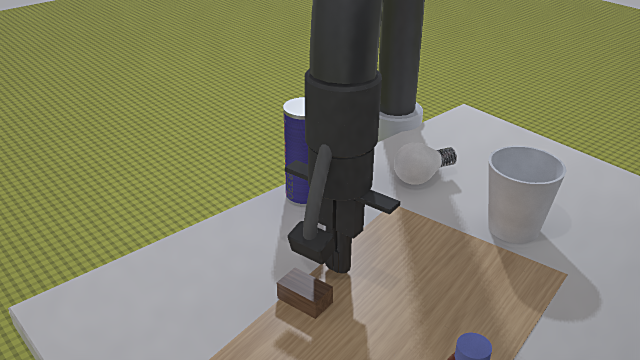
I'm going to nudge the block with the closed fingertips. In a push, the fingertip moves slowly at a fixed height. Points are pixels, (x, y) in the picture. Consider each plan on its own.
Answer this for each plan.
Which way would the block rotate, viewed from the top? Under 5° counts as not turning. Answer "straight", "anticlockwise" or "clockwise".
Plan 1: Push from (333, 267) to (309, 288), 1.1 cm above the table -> straight
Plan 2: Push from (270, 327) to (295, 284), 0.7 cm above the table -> clockwise
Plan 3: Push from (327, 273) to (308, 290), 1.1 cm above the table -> straight
